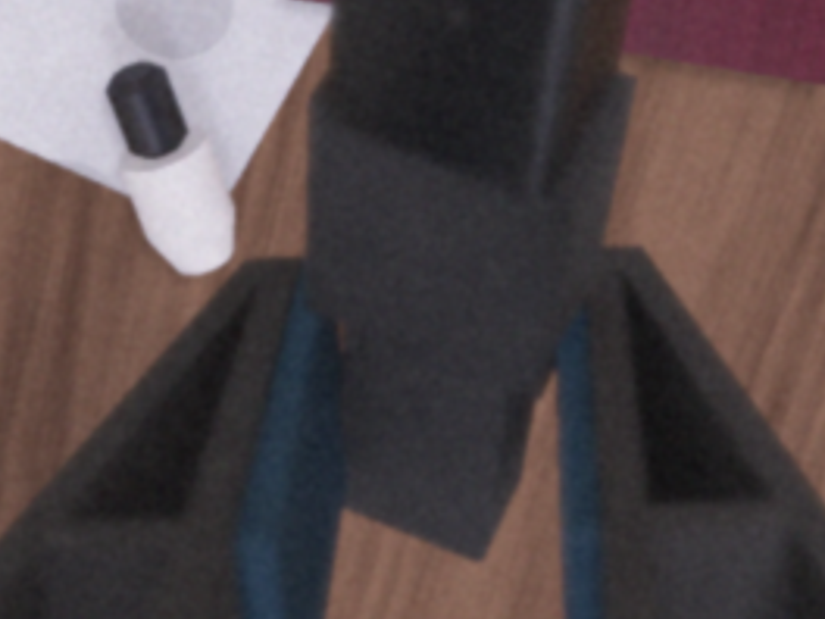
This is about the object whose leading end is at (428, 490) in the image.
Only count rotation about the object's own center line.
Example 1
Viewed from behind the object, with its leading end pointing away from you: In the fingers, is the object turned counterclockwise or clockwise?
clockwise
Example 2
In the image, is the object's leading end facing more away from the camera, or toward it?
away
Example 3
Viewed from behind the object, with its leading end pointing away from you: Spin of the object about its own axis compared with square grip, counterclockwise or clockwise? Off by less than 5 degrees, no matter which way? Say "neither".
clockwise
